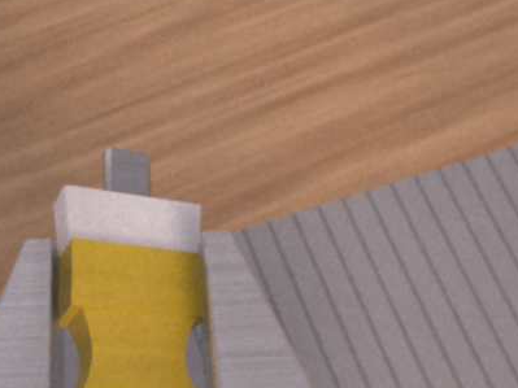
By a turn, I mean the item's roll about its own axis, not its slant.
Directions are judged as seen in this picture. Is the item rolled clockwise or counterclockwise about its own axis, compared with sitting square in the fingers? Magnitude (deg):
Clockwise, 21 degrees
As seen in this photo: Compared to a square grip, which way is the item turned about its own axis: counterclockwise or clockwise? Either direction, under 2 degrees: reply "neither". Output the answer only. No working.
Clockwise
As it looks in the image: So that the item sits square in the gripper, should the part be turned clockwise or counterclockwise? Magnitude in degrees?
Counterclockwise, 21 degrees
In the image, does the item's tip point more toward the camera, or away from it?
Away
